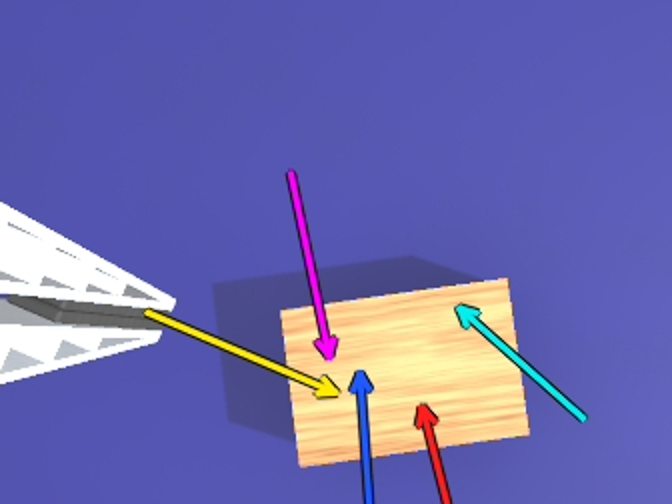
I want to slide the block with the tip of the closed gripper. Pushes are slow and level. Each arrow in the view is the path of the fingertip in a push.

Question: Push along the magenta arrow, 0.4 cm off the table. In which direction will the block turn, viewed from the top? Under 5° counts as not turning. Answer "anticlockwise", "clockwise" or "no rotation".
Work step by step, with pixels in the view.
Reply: The push goes from (290, 173) to (329, 356).
In the view, it goes mostly down.
The center of mass is at (411, 370).
The push's line passes left of the center of mass.
Pushing down, left of the center of mass, turns it counterclockwise.
Answer: anticlockwise
